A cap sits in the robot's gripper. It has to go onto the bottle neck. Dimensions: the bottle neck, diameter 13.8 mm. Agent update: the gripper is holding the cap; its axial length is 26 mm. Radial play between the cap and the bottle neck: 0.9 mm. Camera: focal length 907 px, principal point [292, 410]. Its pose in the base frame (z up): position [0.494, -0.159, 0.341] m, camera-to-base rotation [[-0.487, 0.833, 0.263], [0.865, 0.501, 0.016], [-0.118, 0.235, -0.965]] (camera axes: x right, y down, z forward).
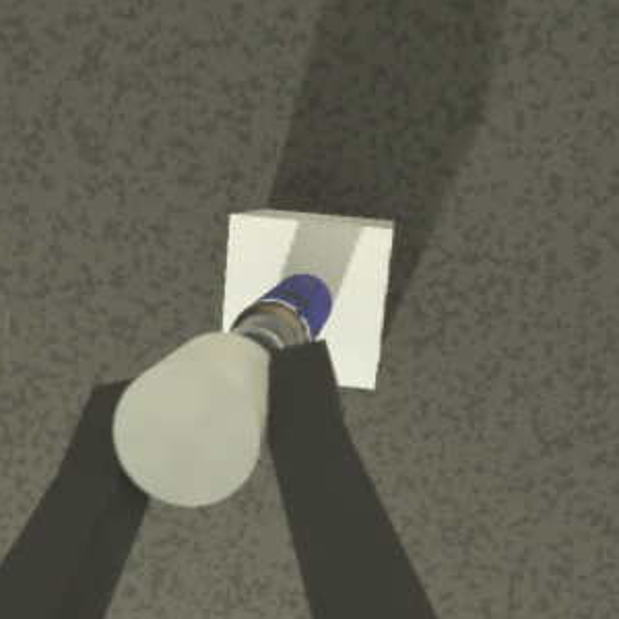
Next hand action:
Move the cap 0.7 mm to the left. Then slide it straight on.

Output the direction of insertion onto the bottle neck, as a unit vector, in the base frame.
[0.00, 0.00, -1.00]

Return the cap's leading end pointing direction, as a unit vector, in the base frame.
[0.00, 0.00, -1.00]

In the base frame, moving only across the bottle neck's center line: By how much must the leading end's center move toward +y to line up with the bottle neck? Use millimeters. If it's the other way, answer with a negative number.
-0.3
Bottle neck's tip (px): [251, 360]
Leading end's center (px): [223, 393]
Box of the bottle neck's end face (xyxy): [217, 326, 285, 394]
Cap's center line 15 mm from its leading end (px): [204, 415]
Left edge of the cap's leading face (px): [163, 391]
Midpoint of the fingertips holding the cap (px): [215, 385]
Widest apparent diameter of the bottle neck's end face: 70 px
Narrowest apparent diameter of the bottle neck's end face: 67 px
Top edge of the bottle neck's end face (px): [251, 326]
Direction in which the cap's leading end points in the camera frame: [0.12, -0.24, 0.96]
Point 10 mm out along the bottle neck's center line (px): [242, 370]
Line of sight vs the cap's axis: 17 deg
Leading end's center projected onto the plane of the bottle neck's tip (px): [254, 358]
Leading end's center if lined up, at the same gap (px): [219, 396]
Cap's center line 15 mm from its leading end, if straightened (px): [204, 415]
